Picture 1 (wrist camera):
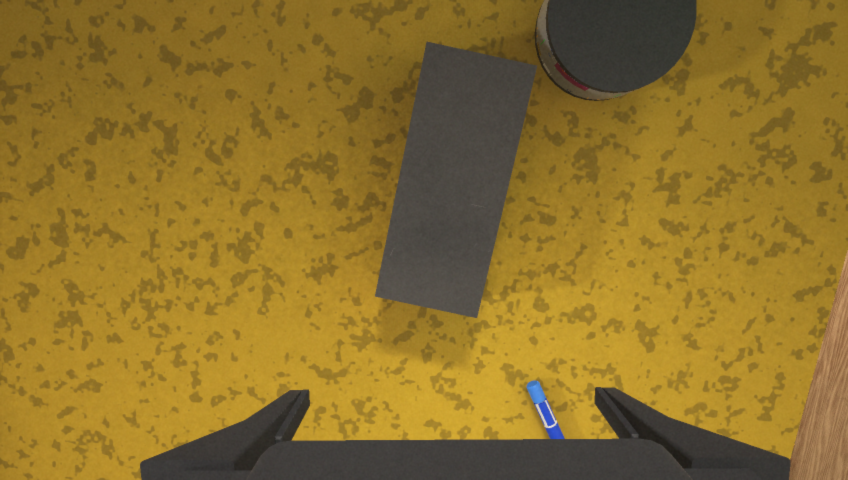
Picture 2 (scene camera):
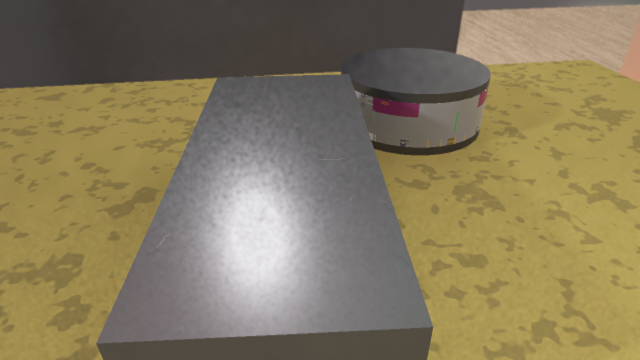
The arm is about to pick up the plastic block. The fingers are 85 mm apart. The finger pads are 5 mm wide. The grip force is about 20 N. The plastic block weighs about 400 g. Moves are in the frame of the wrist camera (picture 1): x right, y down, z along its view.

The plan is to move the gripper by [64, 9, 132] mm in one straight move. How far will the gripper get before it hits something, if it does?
All the way

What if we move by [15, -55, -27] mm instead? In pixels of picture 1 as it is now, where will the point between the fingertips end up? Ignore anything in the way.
[518, 204]

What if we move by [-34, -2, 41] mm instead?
[358, 354]
